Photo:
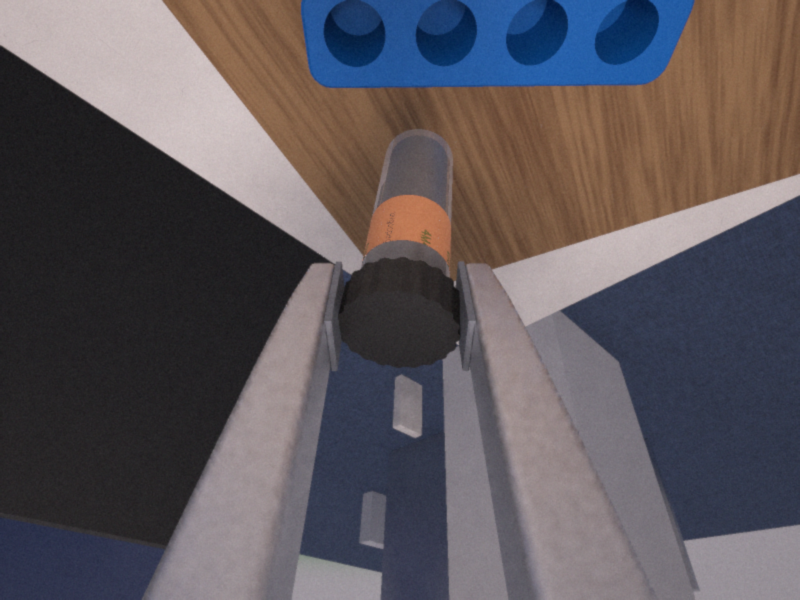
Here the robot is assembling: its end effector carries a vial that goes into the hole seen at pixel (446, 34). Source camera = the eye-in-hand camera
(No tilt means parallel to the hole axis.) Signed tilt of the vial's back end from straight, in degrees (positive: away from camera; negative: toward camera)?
-3°

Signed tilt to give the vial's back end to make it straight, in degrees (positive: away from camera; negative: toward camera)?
+3°

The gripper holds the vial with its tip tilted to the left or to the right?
The tip is tilted to the right.

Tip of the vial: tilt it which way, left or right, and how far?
7° to the left

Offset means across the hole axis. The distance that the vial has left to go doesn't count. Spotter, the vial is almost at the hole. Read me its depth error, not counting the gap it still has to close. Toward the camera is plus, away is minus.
-18.9 mm

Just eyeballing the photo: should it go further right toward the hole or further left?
It should go further right.
